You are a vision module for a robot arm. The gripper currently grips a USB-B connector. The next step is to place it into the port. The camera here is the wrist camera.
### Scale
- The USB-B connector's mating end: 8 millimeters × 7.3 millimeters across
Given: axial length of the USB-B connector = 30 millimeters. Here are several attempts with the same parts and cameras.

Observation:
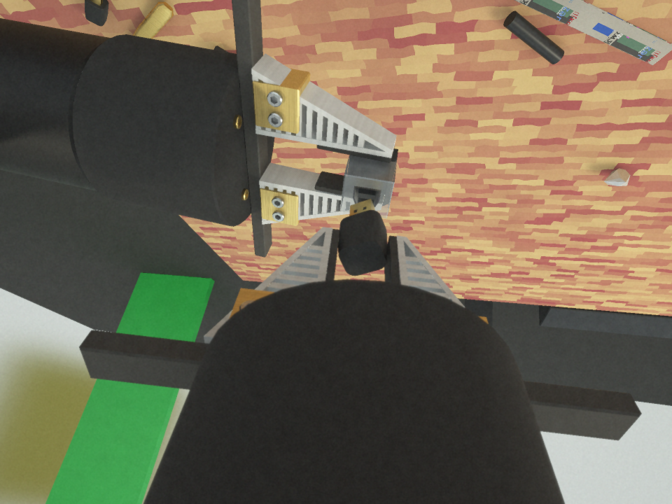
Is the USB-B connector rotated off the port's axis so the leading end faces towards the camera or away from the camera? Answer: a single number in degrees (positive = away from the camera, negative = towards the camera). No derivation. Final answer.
10

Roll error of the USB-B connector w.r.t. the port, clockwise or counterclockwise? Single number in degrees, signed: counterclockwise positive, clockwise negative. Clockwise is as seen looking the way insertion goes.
28
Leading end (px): (364, 210)

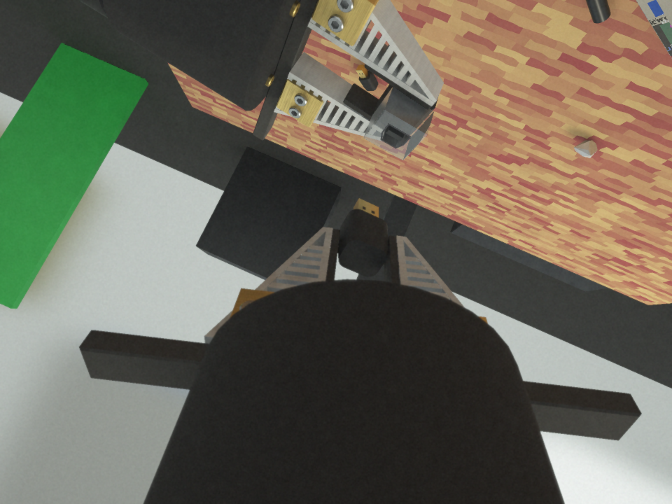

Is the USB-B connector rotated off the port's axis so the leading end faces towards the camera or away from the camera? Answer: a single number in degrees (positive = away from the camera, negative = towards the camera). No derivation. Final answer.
27

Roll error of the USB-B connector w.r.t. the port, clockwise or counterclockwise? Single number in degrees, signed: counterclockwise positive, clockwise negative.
2
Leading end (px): (364, 210)

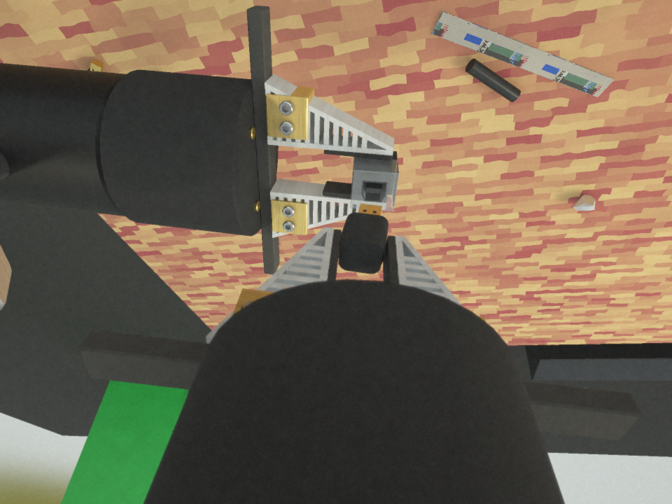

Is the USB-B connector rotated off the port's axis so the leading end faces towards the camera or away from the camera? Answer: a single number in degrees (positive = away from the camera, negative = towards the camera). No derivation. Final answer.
4

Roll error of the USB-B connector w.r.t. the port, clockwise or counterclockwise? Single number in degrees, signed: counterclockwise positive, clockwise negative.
0
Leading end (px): (370, 213)
